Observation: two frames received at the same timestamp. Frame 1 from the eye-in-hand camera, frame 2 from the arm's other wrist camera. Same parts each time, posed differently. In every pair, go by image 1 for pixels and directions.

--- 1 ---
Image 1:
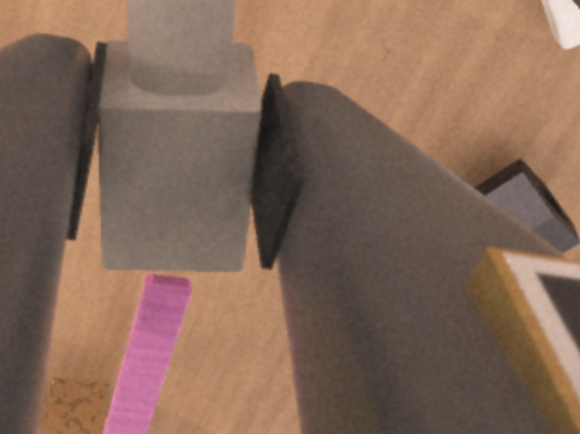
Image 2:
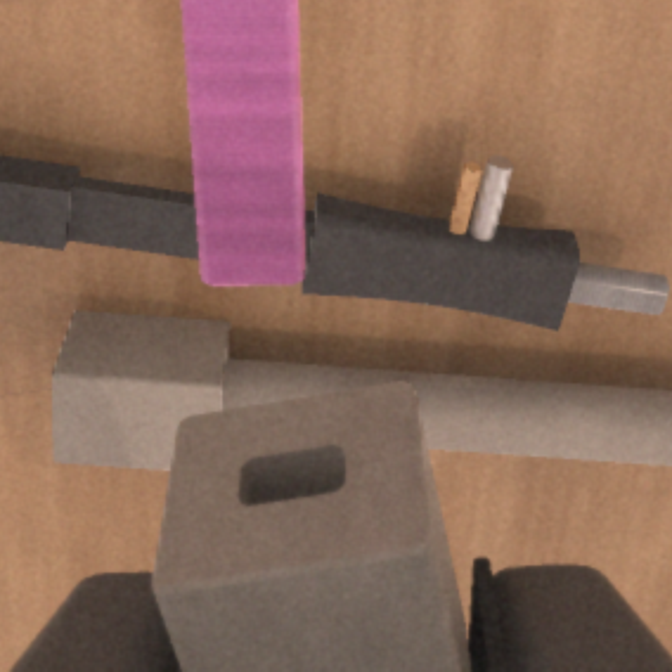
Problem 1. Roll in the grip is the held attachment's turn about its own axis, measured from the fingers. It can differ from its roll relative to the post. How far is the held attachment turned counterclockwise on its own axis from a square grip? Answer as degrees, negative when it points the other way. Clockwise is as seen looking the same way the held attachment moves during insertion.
-0.2
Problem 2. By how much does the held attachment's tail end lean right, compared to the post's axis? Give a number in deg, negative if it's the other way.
-10.1
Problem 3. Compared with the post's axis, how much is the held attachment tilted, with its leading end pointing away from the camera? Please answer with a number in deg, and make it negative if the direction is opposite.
2.9
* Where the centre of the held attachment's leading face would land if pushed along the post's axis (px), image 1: [153, 299]

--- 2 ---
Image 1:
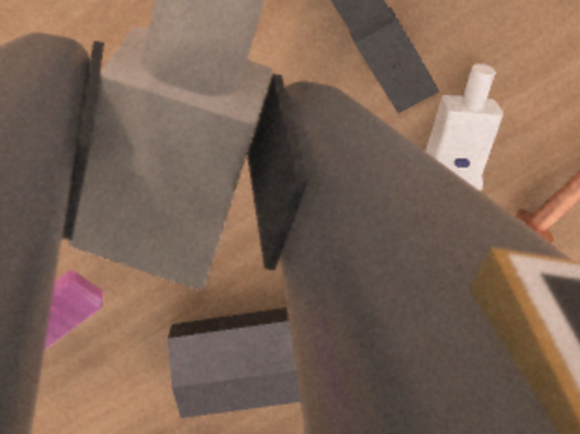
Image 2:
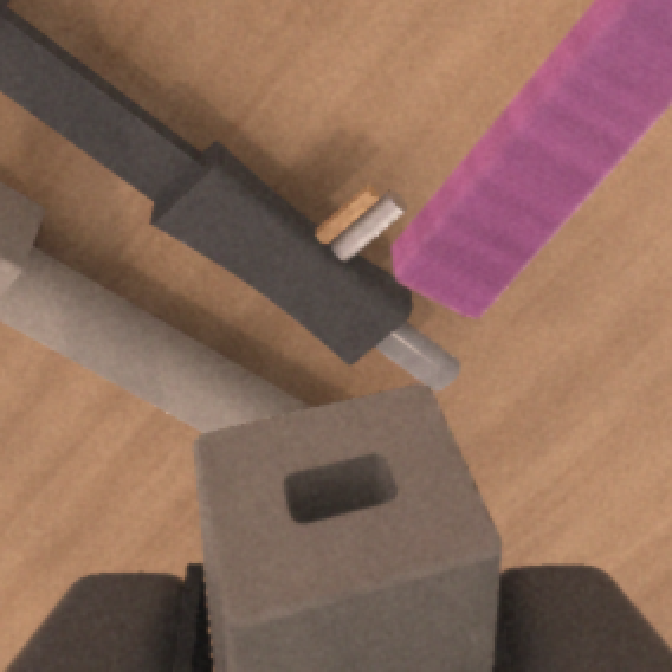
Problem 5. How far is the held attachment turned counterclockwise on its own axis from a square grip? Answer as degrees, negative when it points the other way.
-15.0
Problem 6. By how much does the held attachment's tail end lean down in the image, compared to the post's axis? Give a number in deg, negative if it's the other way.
-28.7
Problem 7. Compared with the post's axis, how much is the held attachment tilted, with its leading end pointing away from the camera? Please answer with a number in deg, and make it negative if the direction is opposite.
18.5
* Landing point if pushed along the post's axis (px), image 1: [72, 293]

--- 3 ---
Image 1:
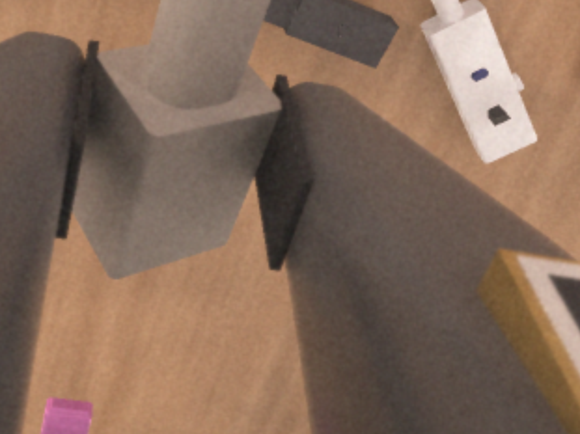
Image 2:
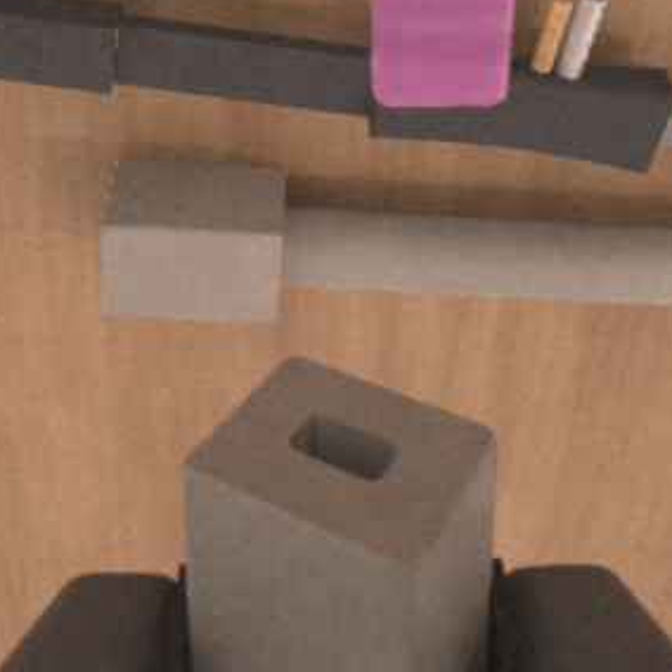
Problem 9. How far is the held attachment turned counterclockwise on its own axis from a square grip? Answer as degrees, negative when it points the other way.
30.5
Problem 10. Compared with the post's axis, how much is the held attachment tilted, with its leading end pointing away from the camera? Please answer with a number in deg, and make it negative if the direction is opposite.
13.4
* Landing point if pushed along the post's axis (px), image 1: [105, 394]

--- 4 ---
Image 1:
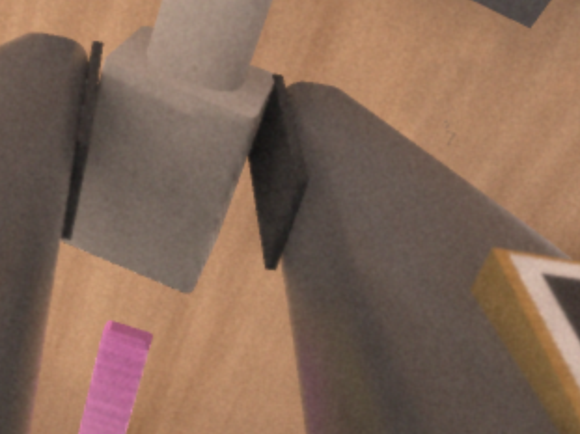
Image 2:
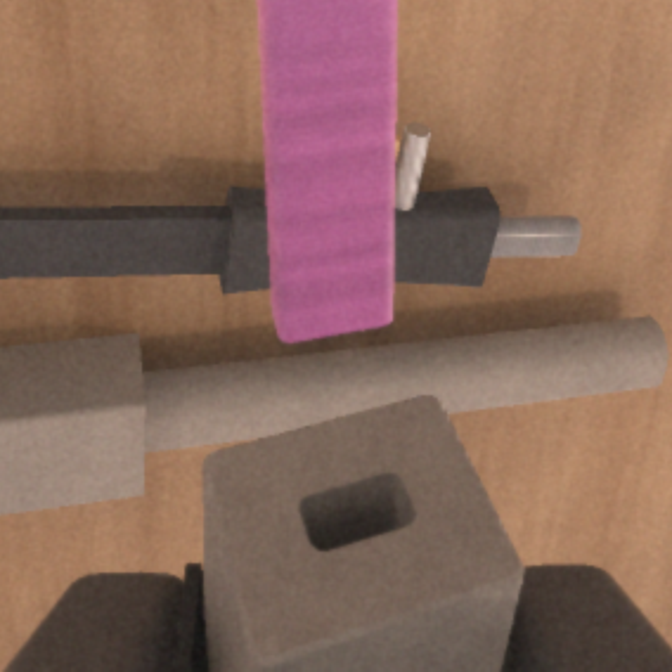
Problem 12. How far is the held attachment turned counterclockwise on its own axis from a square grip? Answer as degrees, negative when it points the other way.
-18.6
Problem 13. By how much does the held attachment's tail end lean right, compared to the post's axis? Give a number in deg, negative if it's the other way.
3.0
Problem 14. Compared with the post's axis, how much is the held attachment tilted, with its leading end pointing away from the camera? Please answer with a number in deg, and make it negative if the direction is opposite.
-5.0
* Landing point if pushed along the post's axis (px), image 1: [118, 327]

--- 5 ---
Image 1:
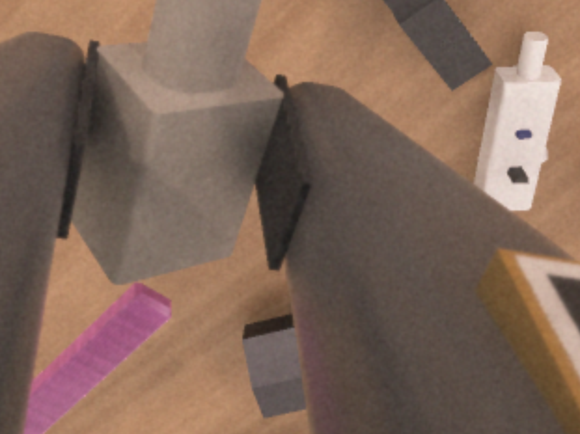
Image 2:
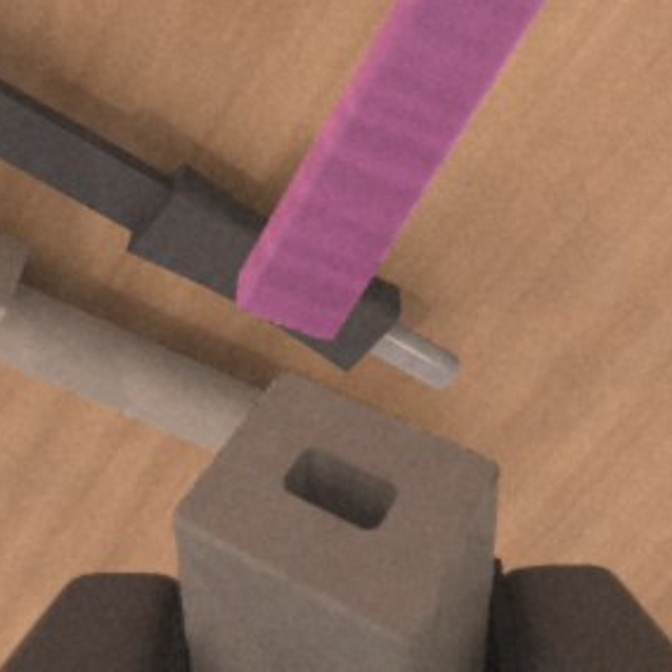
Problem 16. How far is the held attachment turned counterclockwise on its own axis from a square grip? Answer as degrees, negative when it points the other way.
29.7
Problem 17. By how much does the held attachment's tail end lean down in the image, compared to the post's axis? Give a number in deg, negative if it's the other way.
-23.2
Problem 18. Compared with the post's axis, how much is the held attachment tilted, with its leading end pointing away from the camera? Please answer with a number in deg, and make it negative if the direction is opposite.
13.5
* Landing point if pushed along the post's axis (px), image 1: [104, 279]

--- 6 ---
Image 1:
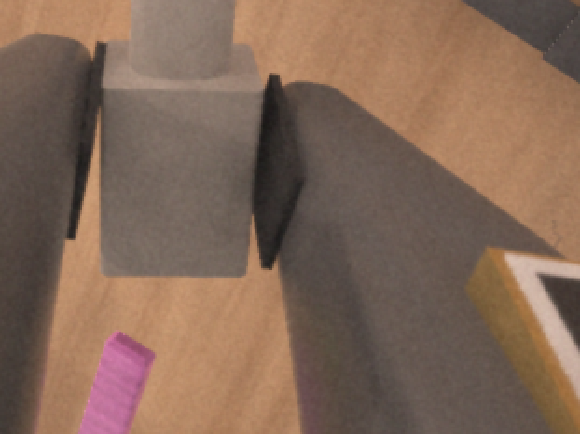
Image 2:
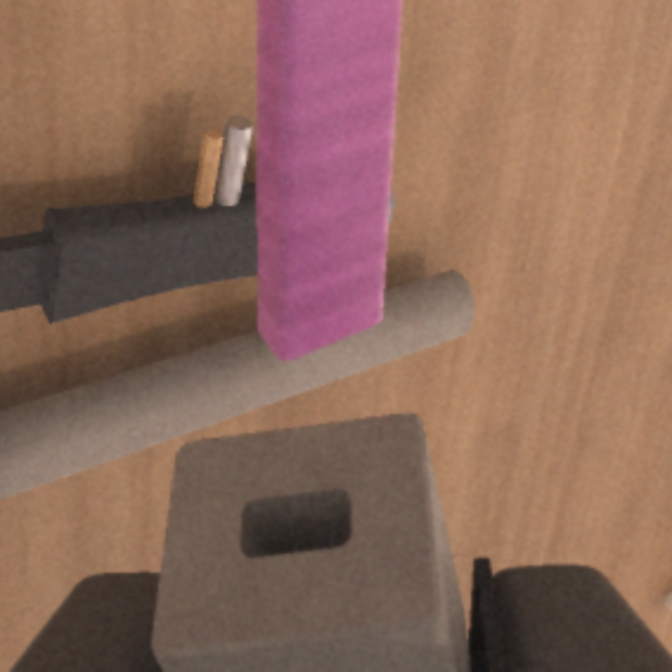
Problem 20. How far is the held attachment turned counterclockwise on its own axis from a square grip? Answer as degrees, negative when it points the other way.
-0.3
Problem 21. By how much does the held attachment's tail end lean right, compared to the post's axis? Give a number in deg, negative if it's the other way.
-13.0
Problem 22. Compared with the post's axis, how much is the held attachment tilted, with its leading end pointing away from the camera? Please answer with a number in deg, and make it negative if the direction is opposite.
-2.8
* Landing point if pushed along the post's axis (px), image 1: [140, 339]
